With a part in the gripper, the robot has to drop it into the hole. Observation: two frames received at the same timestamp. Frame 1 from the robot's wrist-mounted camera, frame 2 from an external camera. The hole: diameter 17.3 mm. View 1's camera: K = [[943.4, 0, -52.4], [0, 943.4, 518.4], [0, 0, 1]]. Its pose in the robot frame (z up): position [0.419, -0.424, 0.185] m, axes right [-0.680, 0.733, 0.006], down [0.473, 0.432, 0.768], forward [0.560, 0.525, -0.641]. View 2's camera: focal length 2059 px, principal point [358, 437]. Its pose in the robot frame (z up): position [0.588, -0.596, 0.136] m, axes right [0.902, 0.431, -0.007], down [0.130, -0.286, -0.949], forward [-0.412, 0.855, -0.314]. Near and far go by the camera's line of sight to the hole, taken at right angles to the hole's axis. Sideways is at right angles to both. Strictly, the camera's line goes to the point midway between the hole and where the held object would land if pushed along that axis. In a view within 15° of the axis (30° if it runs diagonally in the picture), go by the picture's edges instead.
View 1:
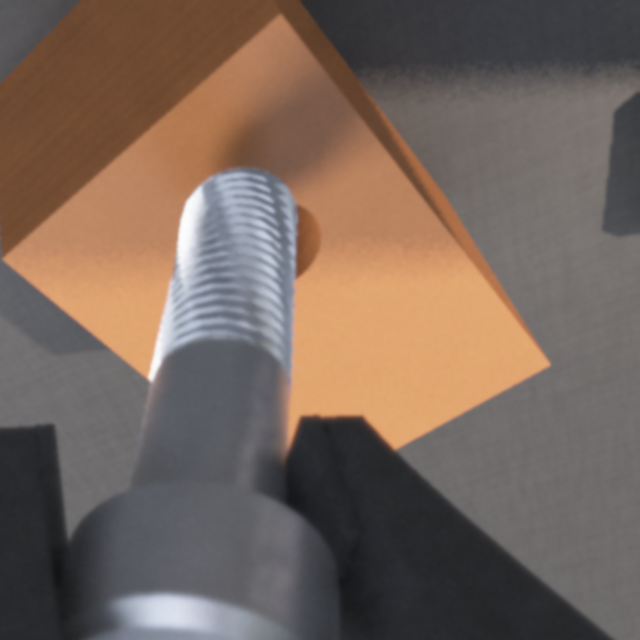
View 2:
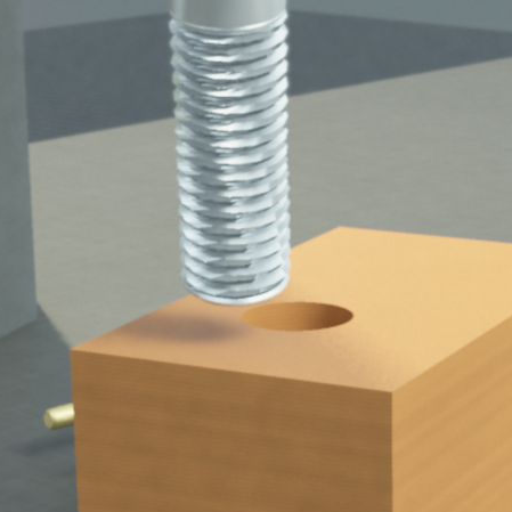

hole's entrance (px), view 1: [265, 250]
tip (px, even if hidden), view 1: [239, 216]
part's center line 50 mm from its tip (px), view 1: [213, 435]
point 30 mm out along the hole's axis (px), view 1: [312, 376]
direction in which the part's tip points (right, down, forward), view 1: [0.27, -0.69, 0.67]
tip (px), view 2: [236, 281]
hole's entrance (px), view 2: [297, 316]
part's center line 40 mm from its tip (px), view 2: [228, 23]
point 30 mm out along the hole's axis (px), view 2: [293, 119]
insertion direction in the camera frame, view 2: [0.01, 0.95, 0.31]
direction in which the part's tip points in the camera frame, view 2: [-0.01, 0.82, 0.57]
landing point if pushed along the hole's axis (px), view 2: [237, 336]
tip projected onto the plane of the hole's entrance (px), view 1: [228, 185]

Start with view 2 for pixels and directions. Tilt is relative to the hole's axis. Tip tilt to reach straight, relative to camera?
16° toward the camera.

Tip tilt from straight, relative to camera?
16° away from the camera.

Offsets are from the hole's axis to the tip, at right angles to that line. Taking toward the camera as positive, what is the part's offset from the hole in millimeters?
11.1 mm

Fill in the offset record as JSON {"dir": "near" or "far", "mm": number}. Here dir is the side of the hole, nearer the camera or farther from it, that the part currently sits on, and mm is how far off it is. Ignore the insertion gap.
{"dir": "near", "mm": 11.1}

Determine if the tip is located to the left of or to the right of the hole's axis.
left

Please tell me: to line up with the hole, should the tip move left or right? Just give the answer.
right
